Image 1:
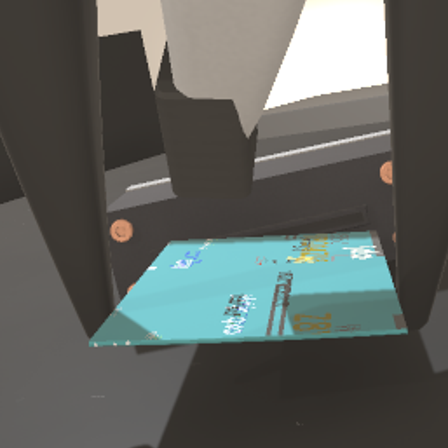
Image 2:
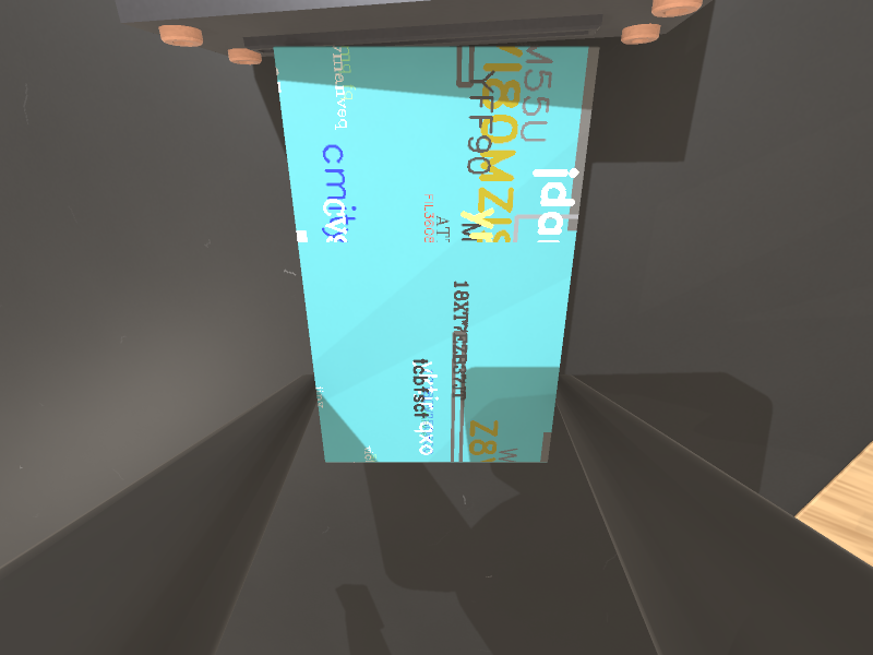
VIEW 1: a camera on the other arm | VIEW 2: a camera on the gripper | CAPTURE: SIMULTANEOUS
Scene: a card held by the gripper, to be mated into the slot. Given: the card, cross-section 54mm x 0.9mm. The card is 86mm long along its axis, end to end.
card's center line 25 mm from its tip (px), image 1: (267, 258)
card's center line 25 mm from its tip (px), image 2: (436, 202)
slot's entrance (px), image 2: (414, 42)
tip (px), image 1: (272, 237)
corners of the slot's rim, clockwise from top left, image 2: (256, 50), (591, 30), (588, 34), (264, 53)
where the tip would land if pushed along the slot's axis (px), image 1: (273, 237)
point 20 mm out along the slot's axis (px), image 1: (255, 255)

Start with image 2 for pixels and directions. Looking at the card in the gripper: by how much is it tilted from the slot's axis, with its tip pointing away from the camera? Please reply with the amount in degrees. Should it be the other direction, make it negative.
0

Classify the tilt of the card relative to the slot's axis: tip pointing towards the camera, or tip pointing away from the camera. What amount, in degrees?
0 degrees
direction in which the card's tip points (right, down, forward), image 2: [0.00, -0.92, -0.39]

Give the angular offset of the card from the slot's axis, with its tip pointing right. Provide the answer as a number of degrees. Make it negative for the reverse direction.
1

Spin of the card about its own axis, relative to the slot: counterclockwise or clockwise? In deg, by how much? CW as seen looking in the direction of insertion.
9 degrees clockwise
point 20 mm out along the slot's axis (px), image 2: (419, 170)
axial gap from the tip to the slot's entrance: 0.7 mm
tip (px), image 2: (436, 46)
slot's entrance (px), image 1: (259, 238)

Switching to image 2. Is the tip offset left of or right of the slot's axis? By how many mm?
3.6 mm right

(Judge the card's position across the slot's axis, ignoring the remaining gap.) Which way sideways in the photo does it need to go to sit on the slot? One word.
left
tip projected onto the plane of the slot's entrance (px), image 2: (436, 41)
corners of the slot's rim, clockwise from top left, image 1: (156, 255), (362, 211), (364, 221), (158, 265)

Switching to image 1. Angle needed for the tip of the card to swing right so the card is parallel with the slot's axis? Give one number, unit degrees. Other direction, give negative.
-1
